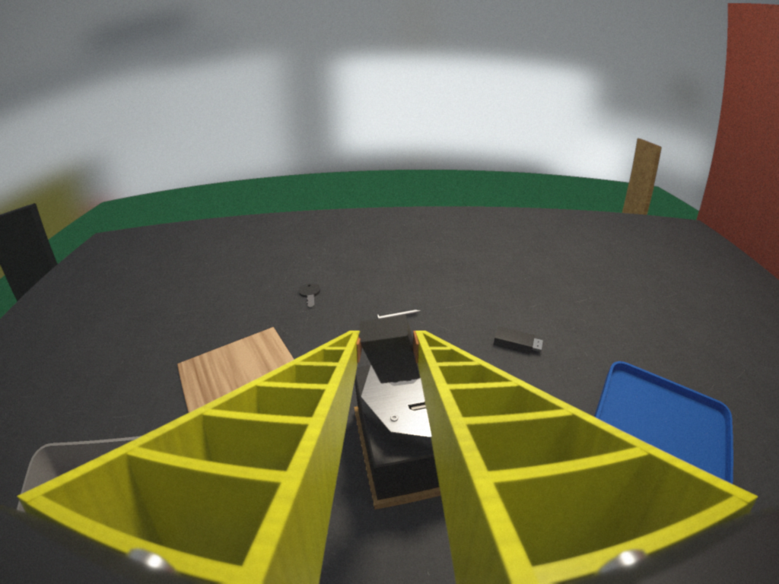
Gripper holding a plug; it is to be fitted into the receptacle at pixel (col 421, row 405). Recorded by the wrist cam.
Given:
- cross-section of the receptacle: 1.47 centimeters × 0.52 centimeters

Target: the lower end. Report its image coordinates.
[403, 380]

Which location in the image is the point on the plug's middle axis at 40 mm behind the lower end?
[386, 336]

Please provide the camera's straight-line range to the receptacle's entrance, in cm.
20.0 cm

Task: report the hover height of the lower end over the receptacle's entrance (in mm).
27.1 mm

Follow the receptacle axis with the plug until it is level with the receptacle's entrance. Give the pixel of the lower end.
[402, 414]

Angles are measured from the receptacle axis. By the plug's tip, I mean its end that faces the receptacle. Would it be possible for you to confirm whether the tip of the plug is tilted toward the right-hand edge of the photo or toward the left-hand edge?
It is tilted toward the right-hand edge.

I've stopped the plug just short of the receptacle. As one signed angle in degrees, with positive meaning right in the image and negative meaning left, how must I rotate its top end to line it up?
9°

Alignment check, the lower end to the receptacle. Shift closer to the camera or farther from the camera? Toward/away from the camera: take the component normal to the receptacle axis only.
Farther

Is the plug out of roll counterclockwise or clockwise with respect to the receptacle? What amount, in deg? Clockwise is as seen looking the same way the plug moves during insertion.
Clockwise, 12 degrees

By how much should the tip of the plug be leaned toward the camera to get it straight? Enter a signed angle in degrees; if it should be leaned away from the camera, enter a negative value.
17°

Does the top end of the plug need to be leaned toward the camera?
No
